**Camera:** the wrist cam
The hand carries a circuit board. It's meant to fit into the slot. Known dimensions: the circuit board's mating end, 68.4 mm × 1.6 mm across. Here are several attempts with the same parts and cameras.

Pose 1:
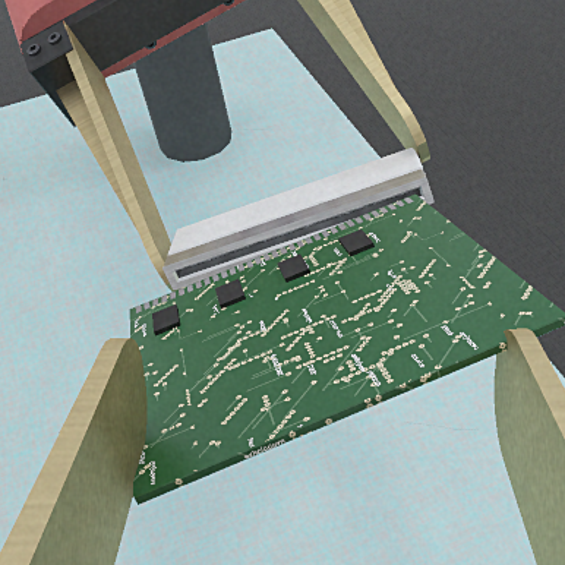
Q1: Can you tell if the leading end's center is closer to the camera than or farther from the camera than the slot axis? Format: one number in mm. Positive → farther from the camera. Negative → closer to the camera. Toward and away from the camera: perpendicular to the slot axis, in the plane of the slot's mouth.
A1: -9

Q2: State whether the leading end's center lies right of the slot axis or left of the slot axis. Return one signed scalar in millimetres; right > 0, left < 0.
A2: -5

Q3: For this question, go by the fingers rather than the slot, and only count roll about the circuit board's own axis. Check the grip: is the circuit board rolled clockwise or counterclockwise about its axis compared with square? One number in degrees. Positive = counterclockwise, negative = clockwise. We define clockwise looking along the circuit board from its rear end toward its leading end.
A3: 18

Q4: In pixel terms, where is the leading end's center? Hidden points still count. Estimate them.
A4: [275, 253]

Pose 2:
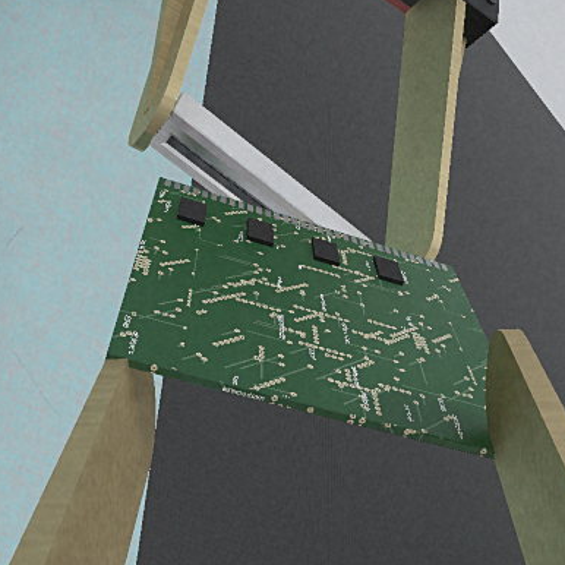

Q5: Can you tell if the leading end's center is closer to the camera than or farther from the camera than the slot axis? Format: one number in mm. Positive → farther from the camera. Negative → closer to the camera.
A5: -6

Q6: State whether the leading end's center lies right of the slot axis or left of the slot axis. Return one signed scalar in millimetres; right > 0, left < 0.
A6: 5

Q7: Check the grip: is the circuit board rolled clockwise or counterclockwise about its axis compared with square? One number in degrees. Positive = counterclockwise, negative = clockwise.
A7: -21

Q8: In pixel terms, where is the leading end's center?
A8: [310, 226]

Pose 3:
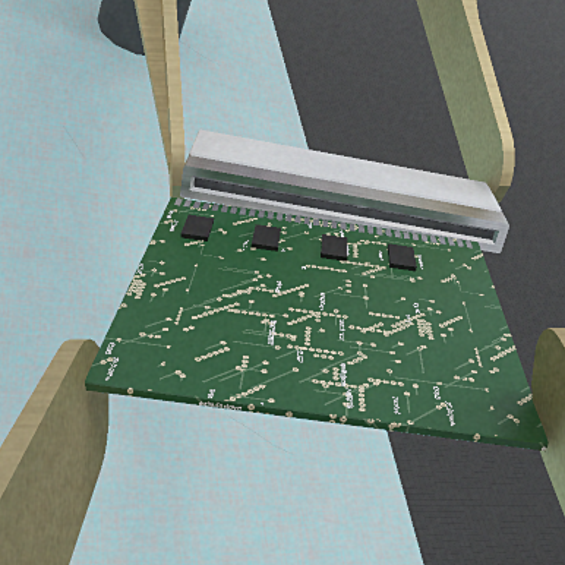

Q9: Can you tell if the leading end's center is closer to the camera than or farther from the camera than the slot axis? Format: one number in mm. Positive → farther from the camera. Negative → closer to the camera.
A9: 1

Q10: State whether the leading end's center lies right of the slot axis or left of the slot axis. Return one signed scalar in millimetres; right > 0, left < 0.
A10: -5

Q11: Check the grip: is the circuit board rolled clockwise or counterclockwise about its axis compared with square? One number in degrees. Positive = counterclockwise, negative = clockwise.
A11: -10

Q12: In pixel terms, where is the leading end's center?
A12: [325, 222]

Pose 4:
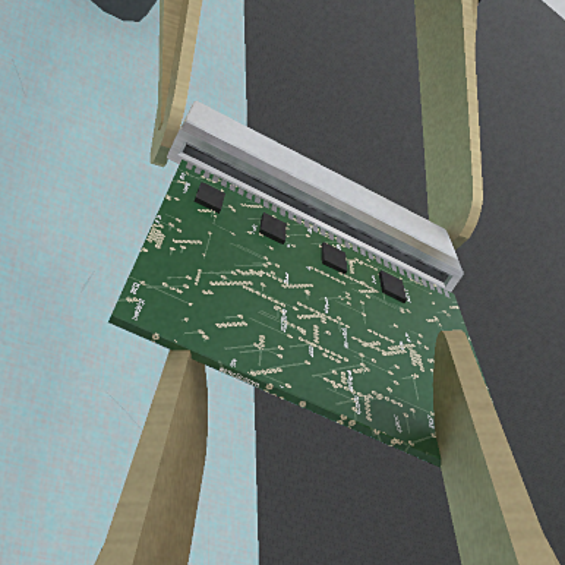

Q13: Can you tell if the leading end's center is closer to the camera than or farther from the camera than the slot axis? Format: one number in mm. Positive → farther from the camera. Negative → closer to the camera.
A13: 0

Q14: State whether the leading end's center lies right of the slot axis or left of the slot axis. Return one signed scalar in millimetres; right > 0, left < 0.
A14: 0

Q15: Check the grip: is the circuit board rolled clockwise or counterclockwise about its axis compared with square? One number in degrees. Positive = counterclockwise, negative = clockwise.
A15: -29

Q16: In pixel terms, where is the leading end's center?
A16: [322, 232]
